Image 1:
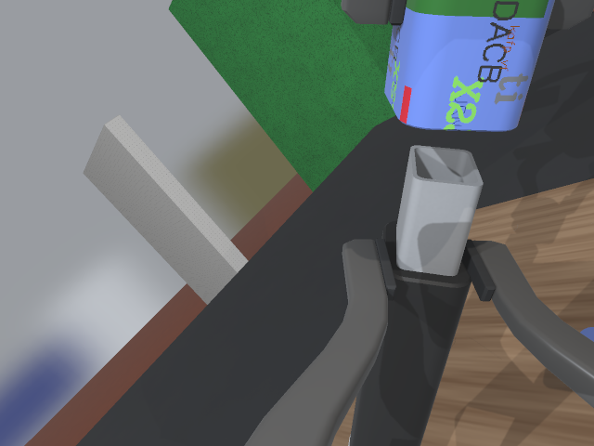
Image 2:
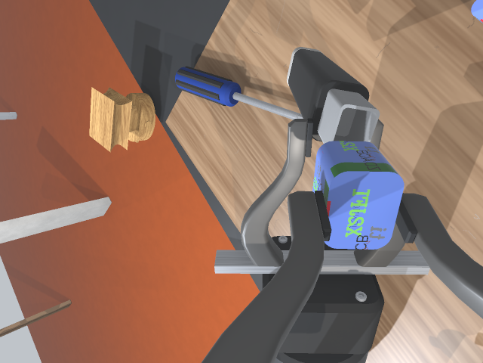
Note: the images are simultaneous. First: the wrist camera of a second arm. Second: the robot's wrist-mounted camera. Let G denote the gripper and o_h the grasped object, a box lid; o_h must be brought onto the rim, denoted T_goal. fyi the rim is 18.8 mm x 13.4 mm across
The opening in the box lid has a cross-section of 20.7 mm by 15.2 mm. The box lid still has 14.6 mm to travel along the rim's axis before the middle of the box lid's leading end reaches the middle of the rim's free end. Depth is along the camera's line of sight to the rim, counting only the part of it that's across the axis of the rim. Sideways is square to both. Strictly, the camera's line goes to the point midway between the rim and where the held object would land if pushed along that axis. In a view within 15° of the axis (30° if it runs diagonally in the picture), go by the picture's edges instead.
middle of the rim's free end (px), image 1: (444, 163)
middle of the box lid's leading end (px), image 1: (444, 107)
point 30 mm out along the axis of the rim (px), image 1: (479, 5)
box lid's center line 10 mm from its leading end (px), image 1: (456, 46)
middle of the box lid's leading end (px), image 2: (343, 176)
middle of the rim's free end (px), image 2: (353, 133)
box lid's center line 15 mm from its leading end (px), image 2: (355, 200)
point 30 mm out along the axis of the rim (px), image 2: (382, 171)
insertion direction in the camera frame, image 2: [0.02, -0.46, 0.89]
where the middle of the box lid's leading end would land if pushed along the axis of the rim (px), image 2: (333, 158)
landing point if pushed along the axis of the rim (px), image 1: (428, 182)
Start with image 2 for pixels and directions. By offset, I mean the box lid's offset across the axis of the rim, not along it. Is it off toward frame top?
No
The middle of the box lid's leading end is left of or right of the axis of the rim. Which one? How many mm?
5 mm left
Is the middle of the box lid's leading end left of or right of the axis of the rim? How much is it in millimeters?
5 mm left
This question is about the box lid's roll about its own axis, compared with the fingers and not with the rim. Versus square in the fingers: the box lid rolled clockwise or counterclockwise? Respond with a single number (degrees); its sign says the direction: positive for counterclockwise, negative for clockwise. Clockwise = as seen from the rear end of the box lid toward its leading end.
0
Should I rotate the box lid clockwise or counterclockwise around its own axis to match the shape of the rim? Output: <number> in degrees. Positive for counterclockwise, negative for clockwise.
-9
